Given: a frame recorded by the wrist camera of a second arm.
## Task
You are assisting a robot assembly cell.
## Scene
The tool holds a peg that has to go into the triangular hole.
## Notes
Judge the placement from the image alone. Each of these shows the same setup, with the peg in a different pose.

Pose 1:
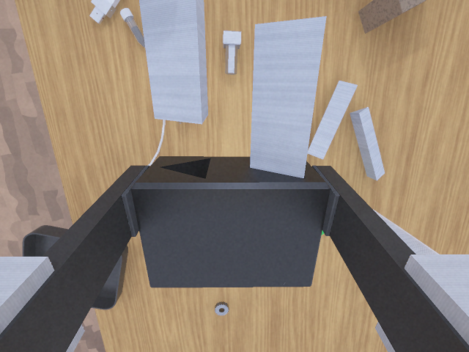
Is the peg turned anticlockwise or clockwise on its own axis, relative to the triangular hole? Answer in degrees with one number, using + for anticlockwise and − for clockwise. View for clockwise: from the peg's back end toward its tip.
0

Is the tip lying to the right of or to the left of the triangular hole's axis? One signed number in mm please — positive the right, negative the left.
0

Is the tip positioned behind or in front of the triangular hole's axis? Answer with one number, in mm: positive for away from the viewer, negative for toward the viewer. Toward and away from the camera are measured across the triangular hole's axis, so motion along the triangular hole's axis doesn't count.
0

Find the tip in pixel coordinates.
x=188, y=118

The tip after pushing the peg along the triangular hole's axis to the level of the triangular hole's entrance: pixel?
x=192, y=167

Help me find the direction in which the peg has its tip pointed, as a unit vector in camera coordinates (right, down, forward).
[-0.01, 0.92, 0.39]

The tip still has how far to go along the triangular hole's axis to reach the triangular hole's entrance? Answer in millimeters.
25 mm

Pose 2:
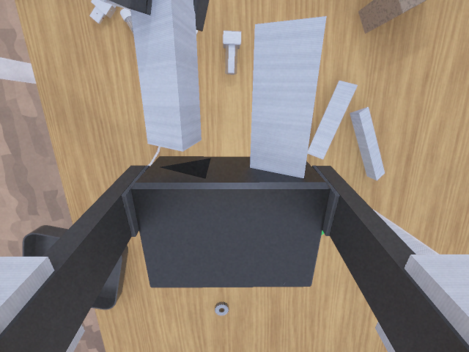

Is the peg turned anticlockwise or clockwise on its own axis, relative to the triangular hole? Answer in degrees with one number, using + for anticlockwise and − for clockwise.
-10

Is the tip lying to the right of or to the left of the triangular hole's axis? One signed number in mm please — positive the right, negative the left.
-6

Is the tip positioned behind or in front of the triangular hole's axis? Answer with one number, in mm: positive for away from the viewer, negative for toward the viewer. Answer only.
+2

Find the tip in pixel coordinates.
x=177, y=144

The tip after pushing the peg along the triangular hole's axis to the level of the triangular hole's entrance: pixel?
x=179, y=166

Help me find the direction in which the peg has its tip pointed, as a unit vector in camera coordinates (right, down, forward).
[0.00, 0.94, 0.33]

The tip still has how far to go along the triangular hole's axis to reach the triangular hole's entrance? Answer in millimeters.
12 mm

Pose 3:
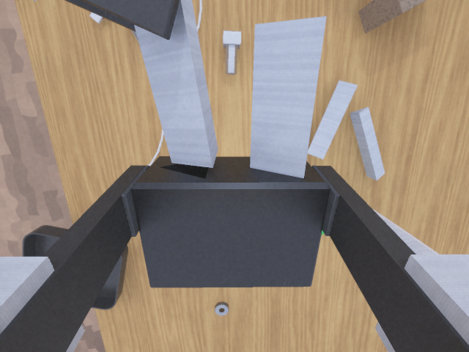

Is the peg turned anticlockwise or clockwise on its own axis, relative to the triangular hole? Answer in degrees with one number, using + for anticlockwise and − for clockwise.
-2

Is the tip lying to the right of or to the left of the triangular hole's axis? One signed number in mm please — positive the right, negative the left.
+5

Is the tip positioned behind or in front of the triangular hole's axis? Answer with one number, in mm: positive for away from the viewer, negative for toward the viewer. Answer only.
+4

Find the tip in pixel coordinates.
x=200, y=159

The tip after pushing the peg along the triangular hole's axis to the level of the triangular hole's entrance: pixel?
x=201, y=164

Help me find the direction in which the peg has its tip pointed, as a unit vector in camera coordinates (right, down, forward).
[0.13, 0.90, 0.42]

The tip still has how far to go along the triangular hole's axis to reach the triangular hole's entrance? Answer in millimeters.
3 mm
